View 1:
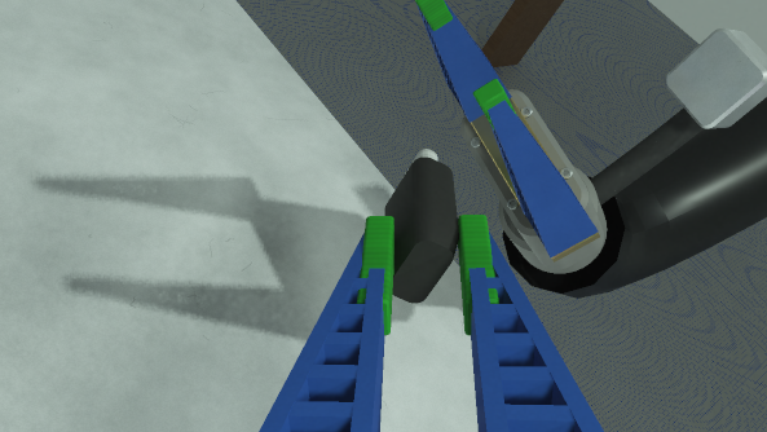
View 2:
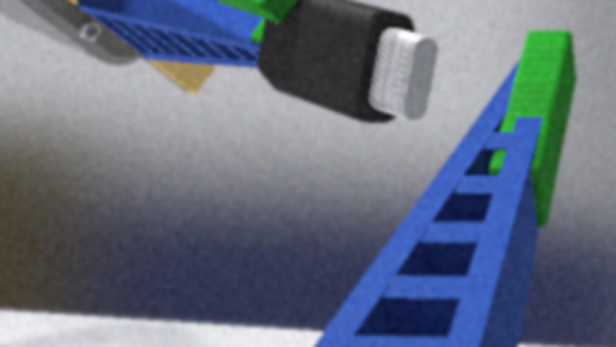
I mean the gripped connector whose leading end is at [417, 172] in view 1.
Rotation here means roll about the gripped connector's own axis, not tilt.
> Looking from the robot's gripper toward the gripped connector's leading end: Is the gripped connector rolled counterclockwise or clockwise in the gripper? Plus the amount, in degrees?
30° clockwise
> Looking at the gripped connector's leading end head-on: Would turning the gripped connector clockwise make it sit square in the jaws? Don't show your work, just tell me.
yes
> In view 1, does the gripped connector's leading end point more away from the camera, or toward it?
away
